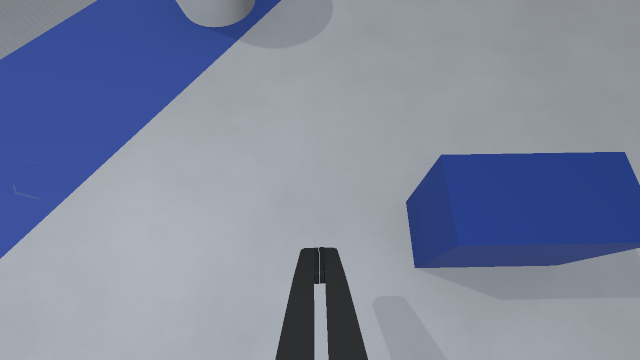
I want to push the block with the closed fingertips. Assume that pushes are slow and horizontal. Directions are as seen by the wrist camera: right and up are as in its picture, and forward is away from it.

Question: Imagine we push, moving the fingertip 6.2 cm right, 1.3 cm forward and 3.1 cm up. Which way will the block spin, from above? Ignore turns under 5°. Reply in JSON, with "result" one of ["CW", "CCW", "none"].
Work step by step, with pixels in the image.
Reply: The push goes from (319, 252) to (459, 175).
In the image, it goes mostly right.
The center of mass is at (506, 217). Projected to the push's height, it's at (535, 201).
The push's line passes above the center of mass.
Pushing right, above the center of mass, turns it clockwise.
Answer: {"result": "CW"}

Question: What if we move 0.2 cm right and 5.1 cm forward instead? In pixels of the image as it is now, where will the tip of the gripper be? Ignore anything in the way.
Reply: (322, 231)

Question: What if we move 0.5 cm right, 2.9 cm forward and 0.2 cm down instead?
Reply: (328, 243)

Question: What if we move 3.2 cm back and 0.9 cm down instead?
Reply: (318, 307)

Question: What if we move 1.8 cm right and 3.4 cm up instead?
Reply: (363, 168)
